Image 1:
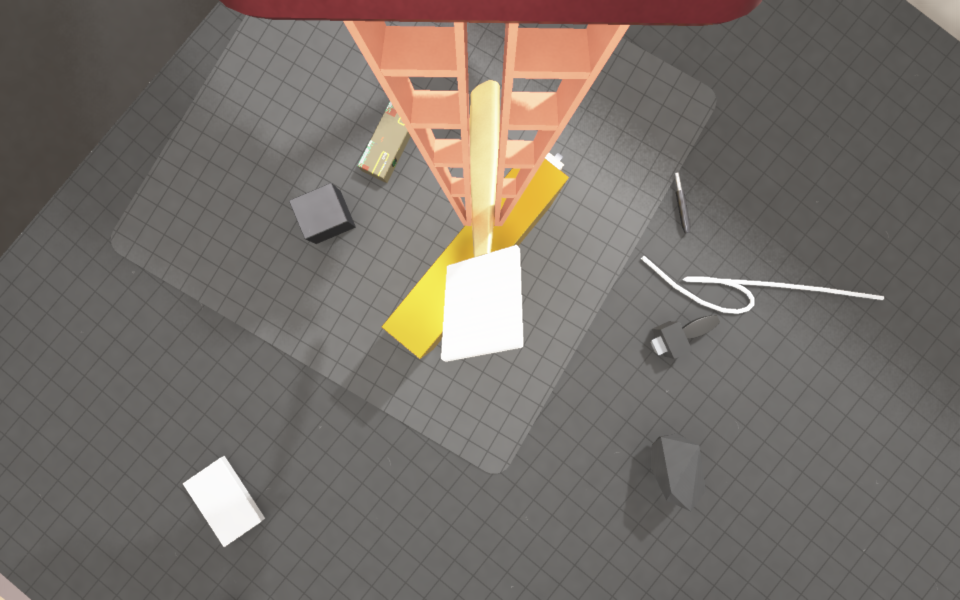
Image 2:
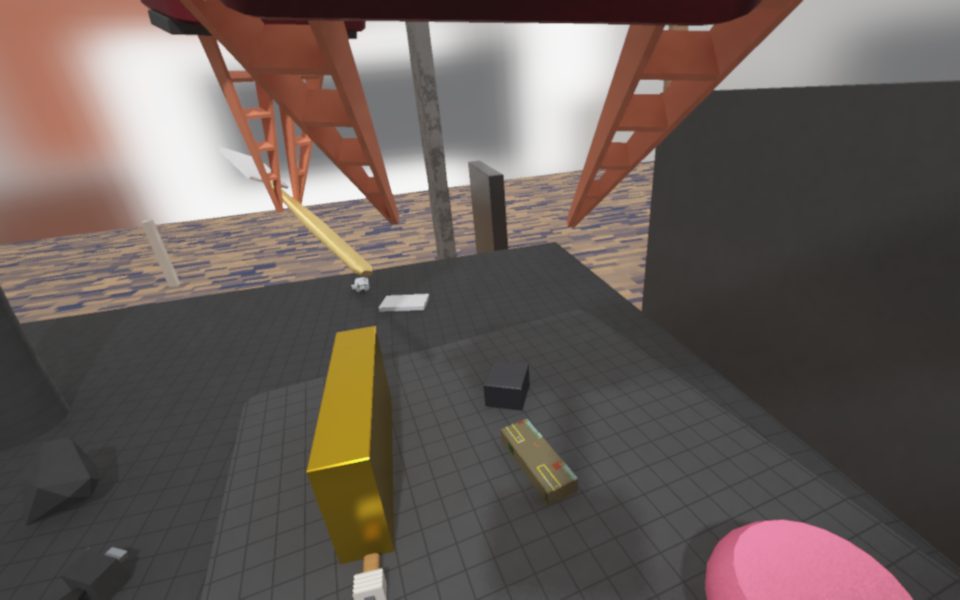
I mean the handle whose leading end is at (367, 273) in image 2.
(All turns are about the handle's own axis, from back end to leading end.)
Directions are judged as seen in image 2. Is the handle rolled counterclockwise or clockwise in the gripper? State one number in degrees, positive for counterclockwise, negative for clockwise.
-29
